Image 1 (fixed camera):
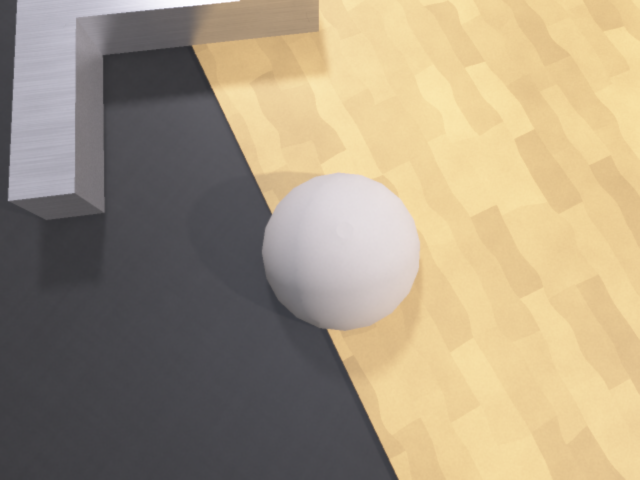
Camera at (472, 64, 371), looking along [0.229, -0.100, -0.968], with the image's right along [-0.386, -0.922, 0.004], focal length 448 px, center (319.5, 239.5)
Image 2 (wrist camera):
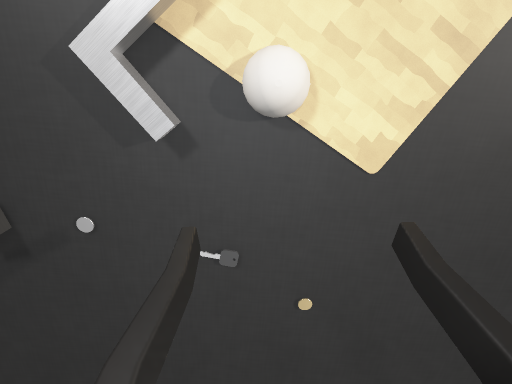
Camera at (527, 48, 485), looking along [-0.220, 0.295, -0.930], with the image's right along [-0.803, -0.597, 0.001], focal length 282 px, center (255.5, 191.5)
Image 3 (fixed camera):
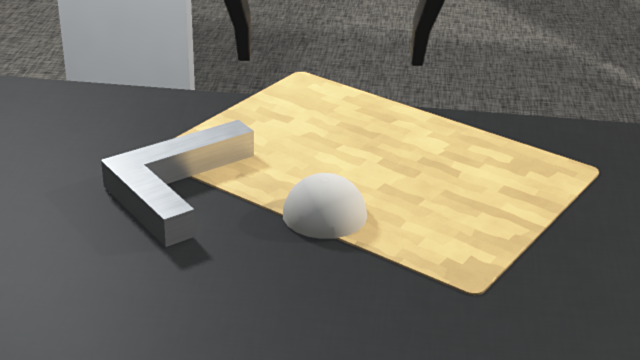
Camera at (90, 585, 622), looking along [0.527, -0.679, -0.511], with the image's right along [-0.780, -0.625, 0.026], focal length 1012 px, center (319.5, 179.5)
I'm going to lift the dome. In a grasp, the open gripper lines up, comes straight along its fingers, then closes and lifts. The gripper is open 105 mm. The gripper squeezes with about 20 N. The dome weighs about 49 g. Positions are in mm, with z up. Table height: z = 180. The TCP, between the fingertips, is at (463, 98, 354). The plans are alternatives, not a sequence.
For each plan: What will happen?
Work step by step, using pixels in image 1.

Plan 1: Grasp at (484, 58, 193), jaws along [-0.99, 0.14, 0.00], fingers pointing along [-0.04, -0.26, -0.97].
Open fingertips: (289, 199) and (358, 462)
Their height above the table: 13 mm
Way in: a finger hits the dome at (303, 188).
Answer: A finger hits the dome on the way in.

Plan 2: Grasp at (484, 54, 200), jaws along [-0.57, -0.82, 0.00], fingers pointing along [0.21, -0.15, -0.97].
Open fingertips: (196, 284) and (467, 344)
Their height above the table: 20 mm
Way in: clear.
The fingers overlap it by 4 mm from their tips.
They meet a corner or a slope.
That's too steep for friction to hold.
Answer: It slips out as the fingers close.
